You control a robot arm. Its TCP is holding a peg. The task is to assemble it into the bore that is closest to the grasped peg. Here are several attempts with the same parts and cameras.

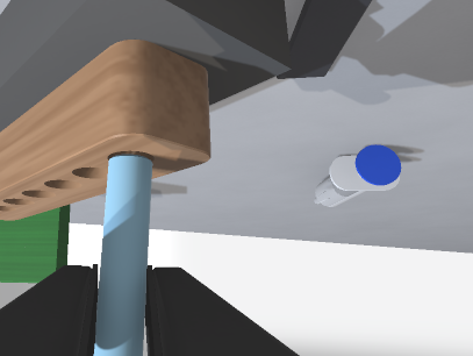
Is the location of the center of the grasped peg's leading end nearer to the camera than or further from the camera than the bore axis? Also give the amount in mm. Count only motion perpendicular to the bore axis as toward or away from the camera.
Further, 0.2 mm
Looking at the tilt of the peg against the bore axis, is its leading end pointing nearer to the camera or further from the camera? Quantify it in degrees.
0.0°
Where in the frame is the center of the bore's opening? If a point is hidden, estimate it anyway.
[130, 158]

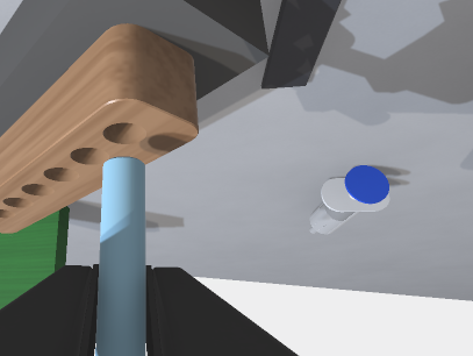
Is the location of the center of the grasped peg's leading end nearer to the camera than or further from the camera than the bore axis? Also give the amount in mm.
Nearer, 0.3 mm
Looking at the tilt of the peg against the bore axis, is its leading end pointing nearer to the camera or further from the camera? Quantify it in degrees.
0.0°
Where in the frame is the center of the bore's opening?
[124, 134]

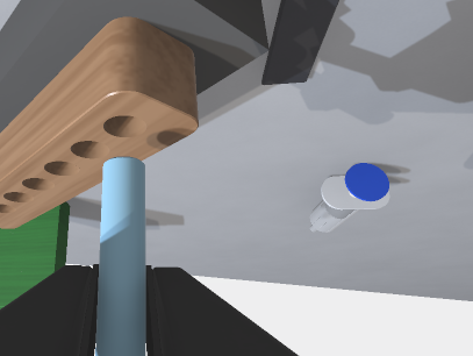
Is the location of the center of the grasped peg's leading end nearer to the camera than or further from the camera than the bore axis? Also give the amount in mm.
0.0 mm
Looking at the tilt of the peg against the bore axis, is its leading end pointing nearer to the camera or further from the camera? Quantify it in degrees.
0.0°
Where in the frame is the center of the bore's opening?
[124, 127]

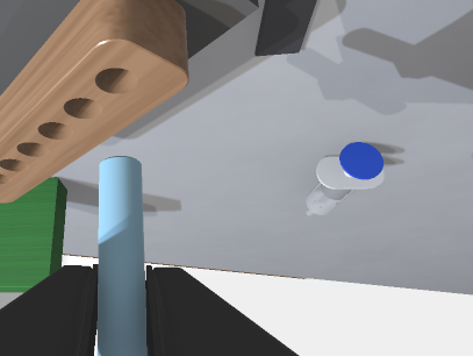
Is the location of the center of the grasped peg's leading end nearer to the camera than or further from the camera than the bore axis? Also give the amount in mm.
Further, 2.6 mm
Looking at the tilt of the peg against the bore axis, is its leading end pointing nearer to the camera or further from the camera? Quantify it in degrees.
Nearer, 1.1°
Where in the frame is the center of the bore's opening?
[116, 81]

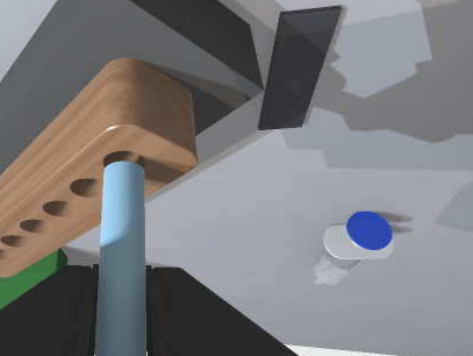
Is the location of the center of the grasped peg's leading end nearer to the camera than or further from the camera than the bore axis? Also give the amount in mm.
Further, 0.1 mm
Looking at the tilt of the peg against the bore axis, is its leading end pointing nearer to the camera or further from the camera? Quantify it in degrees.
Nearer, 0.1°
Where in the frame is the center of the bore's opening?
[124, 163]

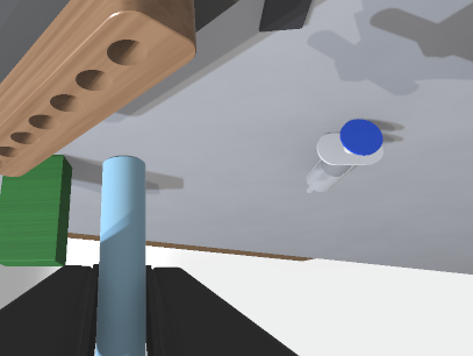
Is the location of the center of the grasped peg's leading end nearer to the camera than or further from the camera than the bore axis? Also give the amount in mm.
Further, 0.1 mm
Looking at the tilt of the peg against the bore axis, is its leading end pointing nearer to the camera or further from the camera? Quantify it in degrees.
Nearer, 0.3°
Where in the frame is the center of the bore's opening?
[127, 53]

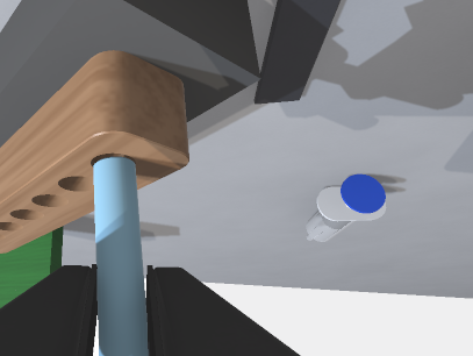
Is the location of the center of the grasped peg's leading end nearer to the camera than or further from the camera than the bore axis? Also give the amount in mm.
Nearer, 0.1 mm
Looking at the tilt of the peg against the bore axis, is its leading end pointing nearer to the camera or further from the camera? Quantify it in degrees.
Further, 0.1°
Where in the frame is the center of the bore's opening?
[113, 163]

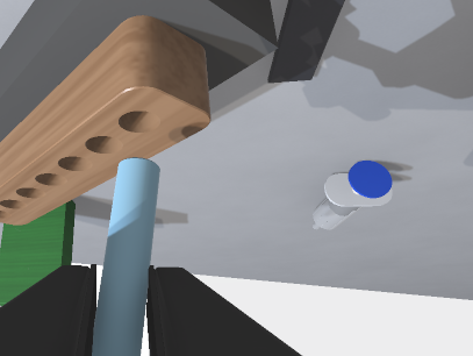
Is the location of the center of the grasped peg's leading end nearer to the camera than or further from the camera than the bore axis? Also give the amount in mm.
Nearer, 1.9 mm
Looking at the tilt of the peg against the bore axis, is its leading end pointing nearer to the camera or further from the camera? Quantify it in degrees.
Further, 0.8°
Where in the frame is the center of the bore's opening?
[139, 122]
